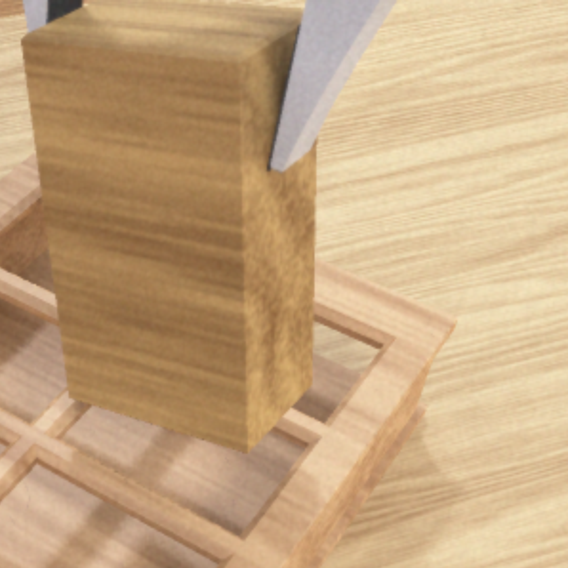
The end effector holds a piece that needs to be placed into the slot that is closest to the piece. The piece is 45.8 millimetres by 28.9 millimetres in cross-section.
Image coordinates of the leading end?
(189, 394)

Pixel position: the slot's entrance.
(182, 434)

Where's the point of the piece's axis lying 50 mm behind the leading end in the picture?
(177, 182)

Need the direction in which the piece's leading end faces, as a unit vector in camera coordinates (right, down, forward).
[0.10, 0.80, 0.59]

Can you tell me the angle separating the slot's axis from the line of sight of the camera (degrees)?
41.1°

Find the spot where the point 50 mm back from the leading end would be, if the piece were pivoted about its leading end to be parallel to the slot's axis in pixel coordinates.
(208, 214)

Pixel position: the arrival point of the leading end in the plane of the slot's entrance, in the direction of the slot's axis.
(185, 431)

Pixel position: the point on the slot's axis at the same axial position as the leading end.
(186, 398)

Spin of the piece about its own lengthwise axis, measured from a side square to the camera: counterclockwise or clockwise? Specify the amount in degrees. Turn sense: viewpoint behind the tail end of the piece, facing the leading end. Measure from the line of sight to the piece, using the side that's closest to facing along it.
Clockwise, 33.4°

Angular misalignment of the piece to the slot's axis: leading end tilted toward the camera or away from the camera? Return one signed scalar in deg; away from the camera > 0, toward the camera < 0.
-13.1

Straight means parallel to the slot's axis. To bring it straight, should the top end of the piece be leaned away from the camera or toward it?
Lean it 13.1 degrees toward the camera.

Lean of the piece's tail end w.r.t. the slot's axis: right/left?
Left
